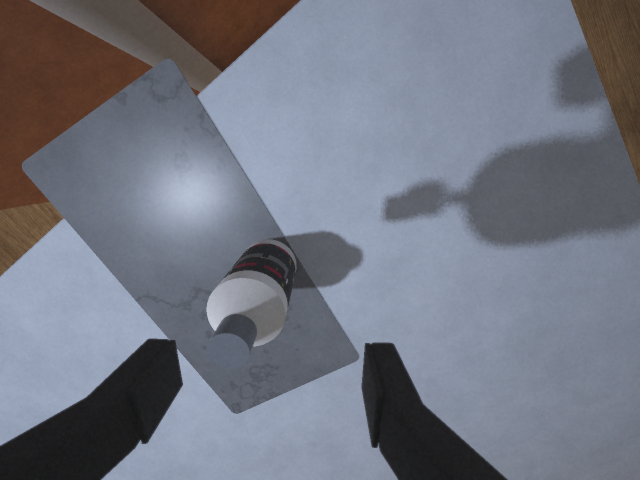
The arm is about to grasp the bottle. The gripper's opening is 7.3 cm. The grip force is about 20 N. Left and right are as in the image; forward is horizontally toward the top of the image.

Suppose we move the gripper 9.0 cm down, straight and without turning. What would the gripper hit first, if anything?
Nothing

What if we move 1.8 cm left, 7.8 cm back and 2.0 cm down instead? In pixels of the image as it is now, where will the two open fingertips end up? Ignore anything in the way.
(188, 449) and (318, 452)

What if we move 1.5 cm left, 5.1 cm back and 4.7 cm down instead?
(206, 372) and (323, 374)

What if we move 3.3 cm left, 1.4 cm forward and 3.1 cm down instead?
(141, 292) and (288, 294)

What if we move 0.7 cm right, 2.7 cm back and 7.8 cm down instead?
(251, 312) and (354, 314)
